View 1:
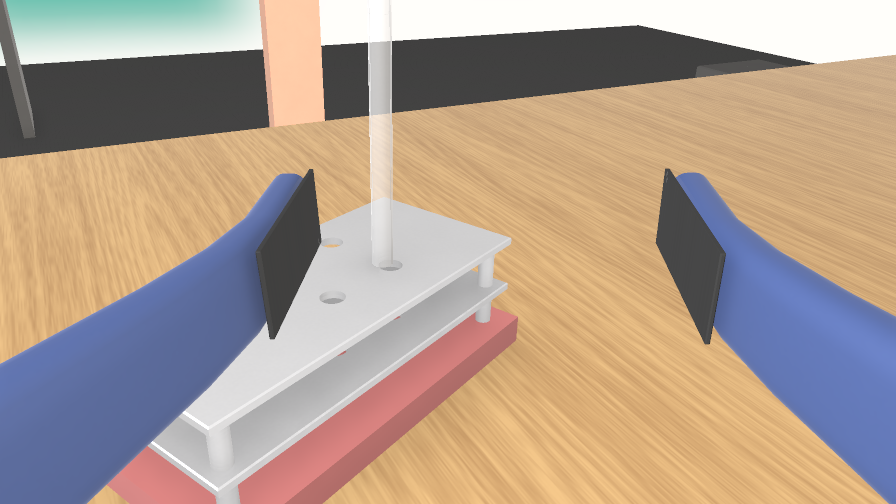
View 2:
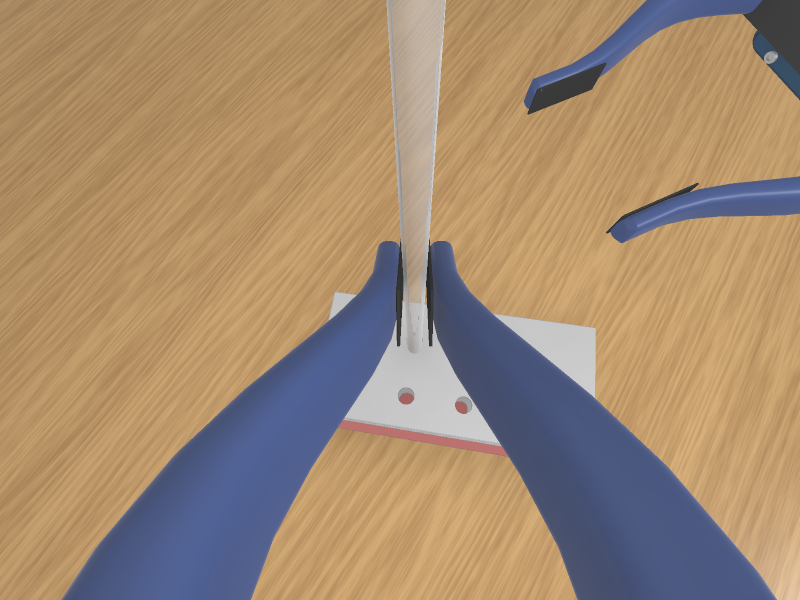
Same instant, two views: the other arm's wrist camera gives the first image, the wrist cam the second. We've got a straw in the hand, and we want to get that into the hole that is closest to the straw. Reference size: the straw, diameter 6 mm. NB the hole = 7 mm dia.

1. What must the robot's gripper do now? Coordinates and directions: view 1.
Shift the straw 2 mm right and 1 mm closer to the camera. Then guide it straight in.
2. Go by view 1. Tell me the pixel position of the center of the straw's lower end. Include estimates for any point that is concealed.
[382, 262]
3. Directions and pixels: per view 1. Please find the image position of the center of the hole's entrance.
[390, 265]
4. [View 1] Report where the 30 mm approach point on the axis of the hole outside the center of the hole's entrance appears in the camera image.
[389, 167]
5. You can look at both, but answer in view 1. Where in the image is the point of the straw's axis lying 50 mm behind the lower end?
[380, 92]
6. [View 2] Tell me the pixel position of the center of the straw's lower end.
[414, 346]
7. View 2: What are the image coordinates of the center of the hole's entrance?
[414, 340]
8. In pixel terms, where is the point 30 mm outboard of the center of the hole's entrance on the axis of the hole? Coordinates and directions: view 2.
[414, 320]
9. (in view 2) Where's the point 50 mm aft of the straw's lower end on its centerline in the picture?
[414, 311]
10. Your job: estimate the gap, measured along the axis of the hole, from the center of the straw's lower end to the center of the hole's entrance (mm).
0 mm
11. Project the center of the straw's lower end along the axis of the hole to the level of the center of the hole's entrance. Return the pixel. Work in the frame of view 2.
[414, 346]
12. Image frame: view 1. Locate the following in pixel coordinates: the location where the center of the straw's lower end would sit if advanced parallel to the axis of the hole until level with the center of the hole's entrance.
[382, 263]
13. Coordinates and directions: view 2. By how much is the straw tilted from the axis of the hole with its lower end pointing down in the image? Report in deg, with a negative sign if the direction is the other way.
0
